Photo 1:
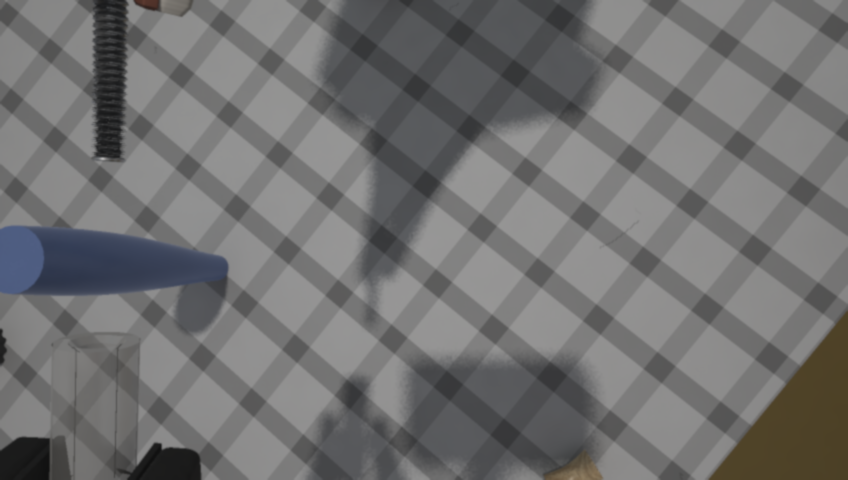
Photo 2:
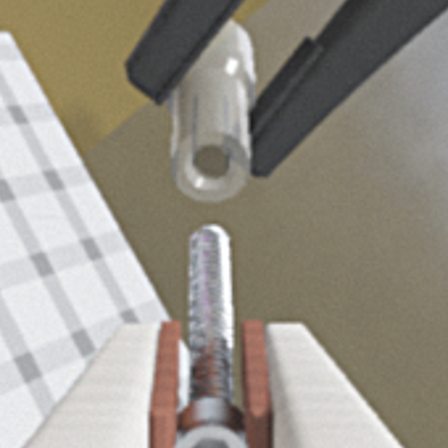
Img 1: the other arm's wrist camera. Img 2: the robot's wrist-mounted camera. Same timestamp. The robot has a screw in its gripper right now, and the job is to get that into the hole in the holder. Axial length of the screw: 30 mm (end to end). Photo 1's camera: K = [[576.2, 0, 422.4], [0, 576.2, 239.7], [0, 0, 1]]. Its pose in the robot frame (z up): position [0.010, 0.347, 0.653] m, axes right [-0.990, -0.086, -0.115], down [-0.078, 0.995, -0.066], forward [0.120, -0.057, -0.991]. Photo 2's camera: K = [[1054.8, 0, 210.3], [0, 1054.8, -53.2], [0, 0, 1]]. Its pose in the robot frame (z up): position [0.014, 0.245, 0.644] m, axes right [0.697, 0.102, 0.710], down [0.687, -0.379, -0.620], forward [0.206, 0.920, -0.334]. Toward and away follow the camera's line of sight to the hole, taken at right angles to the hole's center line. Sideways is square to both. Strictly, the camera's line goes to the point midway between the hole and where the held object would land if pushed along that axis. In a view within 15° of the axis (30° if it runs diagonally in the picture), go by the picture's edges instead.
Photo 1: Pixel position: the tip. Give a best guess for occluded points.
(108,161)
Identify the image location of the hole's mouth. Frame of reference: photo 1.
(97,341)
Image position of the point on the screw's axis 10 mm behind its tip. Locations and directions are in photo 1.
(109,79)
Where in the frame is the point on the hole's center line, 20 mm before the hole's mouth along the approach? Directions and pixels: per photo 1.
(100,190)
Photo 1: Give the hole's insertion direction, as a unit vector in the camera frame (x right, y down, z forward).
[-0.07, 0.99, 0.08]
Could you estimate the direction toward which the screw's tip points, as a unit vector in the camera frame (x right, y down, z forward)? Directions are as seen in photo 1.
[-0.06, 1.00, 0.08]
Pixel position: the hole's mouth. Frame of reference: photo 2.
(210,166)
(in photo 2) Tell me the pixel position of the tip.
(209,241)
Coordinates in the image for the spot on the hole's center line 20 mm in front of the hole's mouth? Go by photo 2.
(210,254)
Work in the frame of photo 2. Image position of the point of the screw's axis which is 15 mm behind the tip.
(210,332)
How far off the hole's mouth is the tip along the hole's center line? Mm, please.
23.8 mm
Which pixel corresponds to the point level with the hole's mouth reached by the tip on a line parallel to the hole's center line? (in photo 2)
(209,137)
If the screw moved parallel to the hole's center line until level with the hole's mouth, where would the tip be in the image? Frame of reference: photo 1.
(104,349)
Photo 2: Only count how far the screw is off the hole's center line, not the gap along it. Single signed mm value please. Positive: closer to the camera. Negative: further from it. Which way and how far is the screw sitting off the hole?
4.1
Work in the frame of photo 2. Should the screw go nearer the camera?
No
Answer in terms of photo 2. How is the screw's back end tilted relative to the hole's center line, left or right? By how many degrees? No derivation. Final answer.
0 deg
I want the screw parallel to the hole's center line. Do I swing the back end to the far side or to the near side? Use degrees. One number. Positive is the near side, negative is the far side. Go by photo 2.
+1
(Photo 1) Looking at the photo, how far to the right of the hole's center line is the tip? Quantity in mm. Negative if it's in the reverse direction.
+0.8
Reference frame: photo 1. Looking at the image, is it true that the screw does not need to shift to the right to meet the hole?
Yes
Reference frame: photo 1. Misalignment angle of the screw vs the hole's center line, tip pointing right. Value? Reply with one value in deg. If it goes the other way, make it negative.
0
